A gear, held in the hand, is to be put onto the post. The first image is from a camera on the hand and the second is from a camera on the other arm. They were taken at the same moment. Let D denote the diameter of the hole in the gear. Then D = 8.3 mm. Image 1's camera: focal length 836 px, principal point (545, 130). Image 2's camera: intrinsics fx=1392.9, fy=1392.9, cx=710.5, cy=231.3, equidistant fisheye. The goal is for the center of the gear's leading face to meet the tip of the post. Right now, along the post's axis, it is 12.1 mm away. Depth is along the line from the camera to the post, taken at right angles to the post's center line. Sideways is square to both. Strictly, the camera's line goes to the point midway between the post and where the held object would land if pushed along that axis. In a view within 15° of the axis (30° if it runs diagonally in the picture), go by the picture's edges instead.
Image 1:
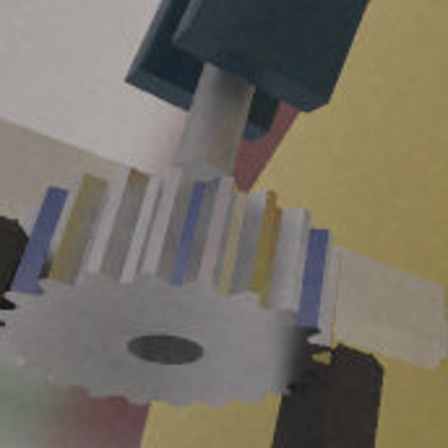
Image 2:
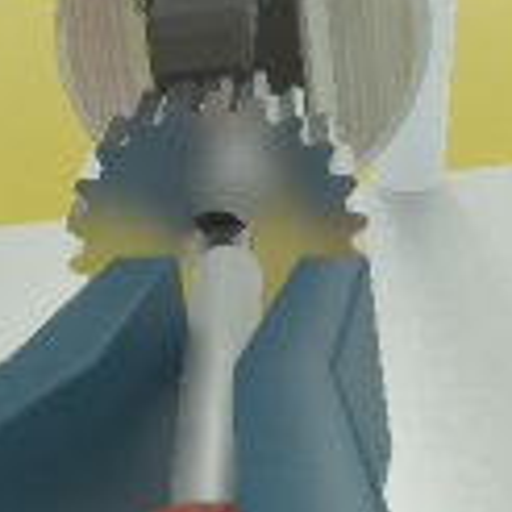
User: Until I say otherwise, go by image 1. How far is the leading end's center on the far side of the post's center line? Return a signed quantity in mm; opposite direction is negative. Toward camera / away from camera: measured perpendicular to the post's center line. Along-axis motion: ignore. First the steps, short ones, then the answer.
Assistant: Image 1: leading end at (189, 253), post at (199, 178)
Image 2: leading end at (217, 243), post at (227, 277)
Let g be the gap along the axis, d the offset away from image 1's camera, and s the offset to the right in image 1
s ≈ 1.4 mm
In image 1 it looks 9.2 mm out along the axis: 0.83 g + 0.56 d = 9.2
In image 2 it looks -1.6 mm across the axis (right is positive): 0.99 d - 0.12 s = -1.6
Solving: g = 12.1 mm, d = -1.4 mm
=> -1.4
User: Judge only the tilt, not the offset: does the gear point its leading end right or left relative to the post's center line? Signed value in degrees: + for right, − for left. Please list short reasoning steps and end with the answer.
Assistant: Leading end at (189, 253)
10 mm back along its center line: (171, 328)
If it were straight, that would be at (167, 327)
The difference has a component of 3.7 px right
At about 9.17 px/mm, that's 3.7 / 9.17 = 0.4 mm
Its rear end leans asin(0.4 / 10) = 2° that way, so its leading end points left
=> -2
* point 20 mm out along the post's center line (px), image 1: (158, 313)
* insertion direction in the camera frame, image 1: [-0.02, -0.77, 0.64]
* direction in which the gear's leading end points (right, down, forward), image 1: [-0.05, -0.78, 0.62]
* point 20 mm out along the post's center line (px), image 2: (233, 210)
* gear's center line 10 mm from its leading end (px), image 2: (220, 215)
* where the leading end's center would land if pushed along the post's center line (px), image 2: (213, 286)
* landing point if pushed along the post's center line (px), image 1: (212, 175)
